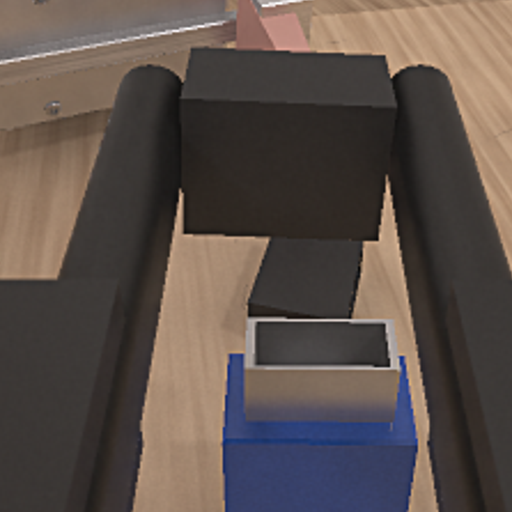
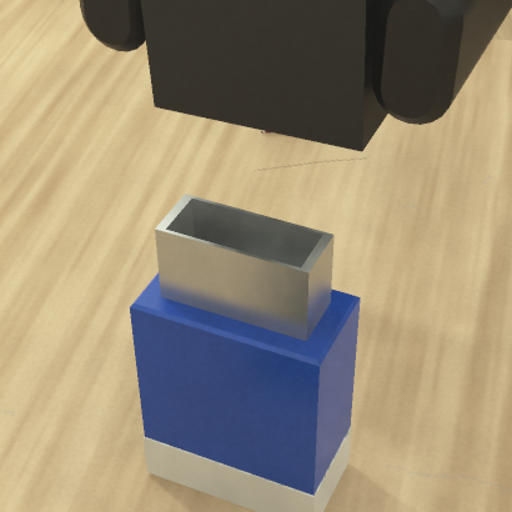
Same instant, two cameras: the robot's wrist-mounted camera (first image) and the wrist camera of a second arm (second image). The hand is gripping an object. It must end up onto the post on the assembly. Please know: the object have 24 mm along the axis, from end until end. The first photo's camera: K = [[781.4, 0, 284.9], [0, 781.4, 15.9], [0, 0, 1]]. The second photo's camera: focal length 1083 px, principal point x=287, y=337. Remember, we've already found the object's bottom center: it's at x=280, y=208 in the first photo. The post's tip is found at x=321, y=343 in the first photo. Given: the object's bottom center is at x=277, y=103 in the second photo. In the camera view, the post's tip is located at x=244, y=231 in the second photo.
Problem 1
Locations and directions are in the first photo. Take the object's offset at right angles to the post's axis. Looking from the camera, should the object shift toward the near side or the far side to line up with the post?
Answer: Near side
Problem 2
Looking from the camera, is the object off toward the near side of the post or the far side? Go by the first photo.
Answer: Far side
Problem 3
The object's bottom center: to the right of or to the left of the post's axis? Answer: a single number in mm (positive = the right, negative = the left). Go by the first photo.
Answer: -7.1
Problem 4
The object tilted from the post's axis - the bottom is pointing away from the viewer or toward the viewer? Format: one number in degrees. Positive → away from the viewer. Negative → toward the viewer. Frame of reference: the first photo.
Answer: -1
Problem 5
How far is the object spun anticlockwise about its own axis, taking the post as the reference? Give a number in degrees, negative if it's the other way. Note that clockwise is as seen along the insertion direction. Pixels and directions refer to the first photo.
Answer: 0
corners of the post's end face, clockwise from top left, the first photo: x=246, y=318, x=393, y=319, x=400, y=370, x=244, y=368
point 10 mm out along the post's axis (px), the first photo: x=323, y=301
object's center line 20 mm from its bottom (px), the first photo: x=287, y=98
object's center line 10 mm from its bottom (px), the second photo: x=274, y=31
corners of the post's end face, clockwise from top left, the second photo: x=185, y=193, x=334, y=234, x=308, y=273, x=154, y=228
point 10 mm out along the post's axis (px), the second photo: x=243, y=175
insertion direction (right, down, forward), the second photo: [-0.01, 0.73, 0.68]
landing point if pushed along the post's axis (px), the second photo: x=276, y=259
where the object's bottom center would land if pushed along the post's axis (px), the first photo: x=279, y=322
